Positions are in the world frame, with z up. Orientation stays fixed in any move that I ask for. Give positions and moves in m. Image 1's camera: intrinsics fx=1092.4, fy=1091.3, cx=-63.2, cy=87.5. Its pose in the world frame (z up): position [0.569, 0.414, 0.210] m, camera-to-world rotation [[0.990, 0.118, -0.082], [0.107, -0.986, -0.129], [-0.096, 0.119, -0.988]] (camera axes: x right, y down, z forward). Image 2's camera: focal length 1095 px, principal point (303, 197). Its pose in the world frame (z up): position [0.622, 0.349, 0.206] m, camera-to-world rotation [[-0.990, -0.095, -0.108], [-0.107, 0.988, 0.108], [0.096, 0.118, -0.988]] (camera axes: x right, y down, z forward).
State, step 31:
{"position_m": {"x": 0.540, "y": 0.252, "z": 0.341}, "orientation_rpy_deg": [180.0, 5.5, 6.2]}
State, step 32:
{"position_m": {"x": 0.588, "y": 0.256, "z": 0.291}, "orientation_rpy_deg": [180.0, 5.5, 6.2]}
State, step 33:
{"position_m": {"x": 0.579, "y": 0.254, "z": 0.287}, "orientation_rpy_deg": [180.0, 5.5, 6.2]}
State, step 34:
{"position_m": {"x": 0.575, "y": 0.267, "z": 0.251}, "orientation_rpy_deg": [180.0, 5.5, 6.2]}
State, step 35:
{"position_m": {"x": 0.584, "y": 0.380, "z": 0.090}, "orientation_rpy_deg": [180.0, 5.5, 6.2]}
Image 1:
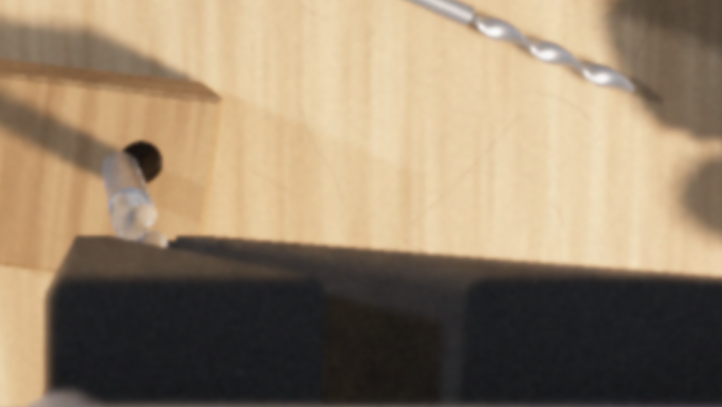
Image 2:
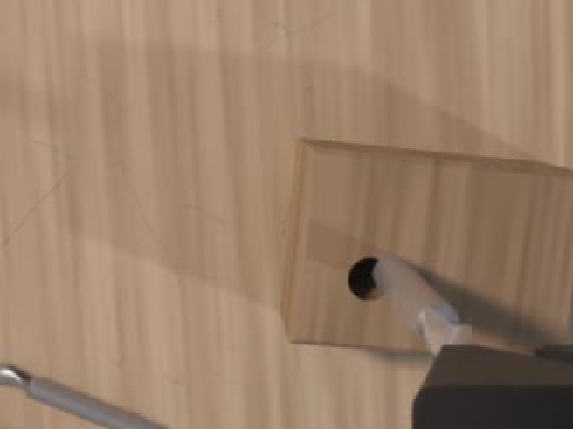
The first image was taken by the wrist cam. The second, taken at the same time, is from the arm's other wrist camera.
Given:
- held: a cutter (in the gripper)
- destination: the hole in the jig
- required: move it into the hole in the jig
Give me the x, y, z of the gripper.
{"x": 0.584, "y": 0.380, "z": 0.090}
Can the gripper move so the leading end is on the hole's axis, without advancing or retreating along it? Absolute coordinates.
{"x": 0.587, "y": 0.382, "z": 0.090}
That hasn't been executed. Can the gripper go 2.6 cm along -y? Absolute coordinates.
{"x": 0.584, "y": 0.354, "z": 0.090}
